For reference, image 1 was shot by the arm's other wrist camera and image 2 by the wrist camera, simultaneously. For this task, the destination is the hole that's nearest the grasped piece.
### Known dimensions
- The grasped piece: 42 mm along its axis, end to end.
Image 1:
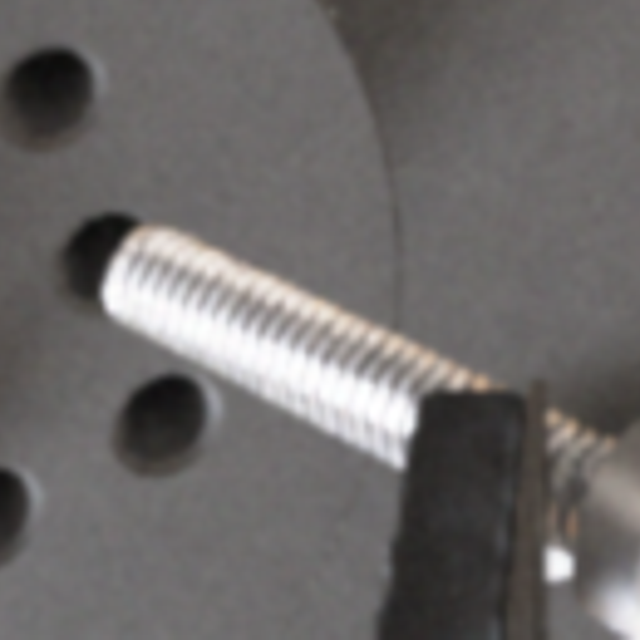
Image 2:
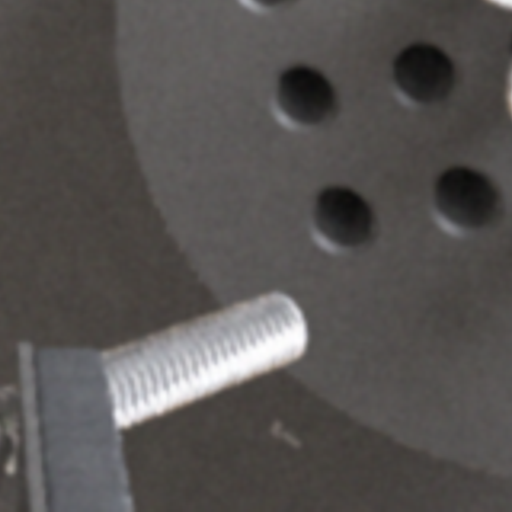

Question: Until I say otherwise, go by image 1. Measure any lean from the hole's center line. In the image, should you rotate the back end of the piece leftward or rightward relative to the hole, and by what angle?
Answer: Leftward, 33°
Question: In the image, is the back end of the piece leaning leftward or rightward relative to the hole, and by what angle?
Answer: Rightward, 33°
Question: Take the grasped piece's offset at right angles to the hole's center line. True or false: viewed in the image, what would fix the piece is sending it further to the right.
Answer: False
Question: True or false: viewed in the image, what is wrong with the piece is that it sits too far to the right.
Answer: True
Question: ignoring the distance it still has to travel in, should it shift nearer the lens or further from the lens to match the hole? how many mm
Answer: nearer the lens, 1 mm
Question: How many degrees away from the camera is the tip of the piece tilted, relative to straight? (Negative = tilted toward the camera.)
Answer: -11°
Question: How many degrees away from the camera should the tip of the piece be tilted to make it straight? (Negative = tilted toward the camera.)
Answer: 11°
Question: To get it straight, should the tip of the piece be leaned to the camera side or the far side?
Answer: Lean it 11° to the far side.
